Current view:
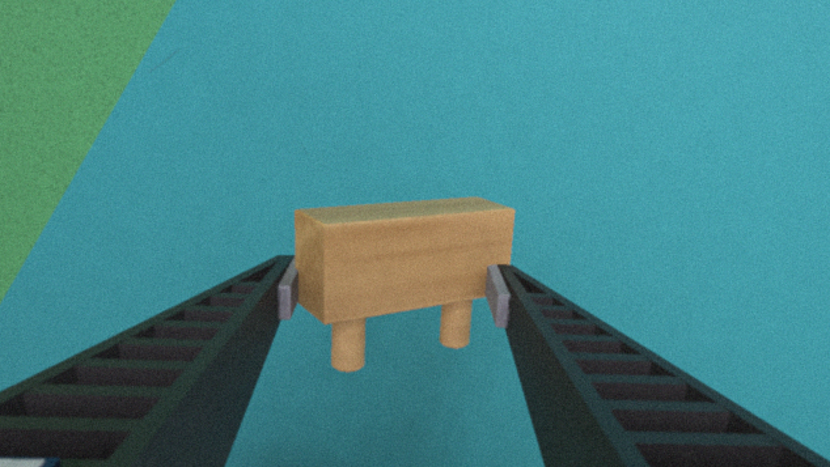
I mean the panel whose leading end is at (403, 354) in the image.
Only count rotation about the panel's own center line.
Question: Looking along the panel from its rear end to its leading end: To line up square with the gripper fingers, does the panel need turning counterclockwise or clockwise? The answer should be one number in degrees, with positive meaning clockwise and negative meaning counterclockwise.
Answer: +31
